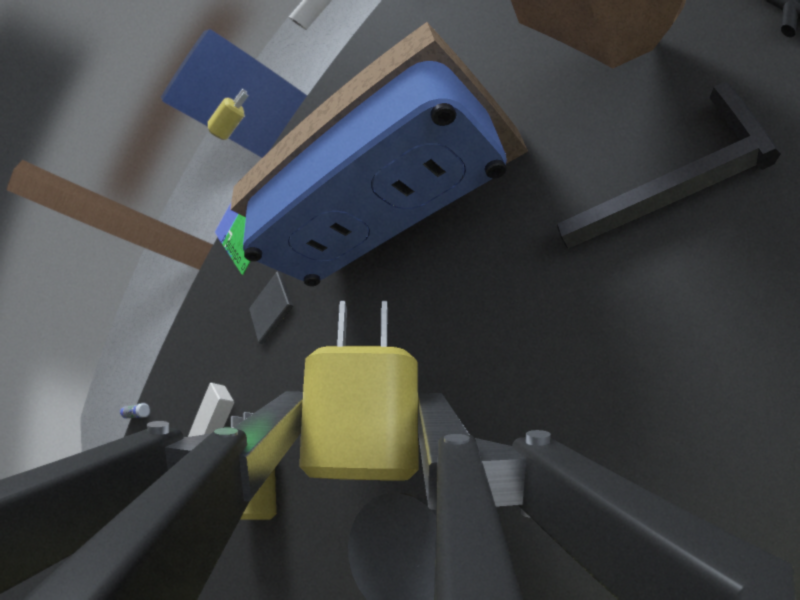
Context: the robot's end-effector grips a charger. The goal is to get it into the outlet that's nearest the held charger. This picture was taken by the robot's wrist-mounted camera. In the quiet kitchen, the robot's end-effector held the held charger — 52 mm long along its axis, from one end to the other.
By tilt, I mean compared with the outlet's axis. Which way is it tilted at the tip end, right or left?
right
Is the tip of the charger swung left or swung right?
It's swung right.
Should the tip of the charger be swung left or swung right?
It should be swung left.
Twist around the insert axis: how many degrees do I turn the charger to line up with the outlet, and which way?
39°, counterclockwise
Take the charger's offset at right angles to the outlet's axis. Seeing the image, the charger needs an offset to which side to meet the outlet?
The left
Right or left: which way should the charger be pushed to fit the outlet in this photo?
It should be pushed to the left.
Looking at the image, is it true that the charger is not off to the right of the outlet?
No
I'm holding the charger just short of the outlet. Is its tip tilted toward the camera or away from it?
Toward the camera.
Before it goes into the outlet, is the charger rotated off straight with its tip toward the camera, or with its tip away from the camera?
It's rotated with its tip toward the camera.
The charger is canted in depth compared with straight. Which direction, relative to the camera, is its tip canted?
Toward the camera
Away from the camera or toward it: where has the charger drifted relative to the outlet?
Toward it
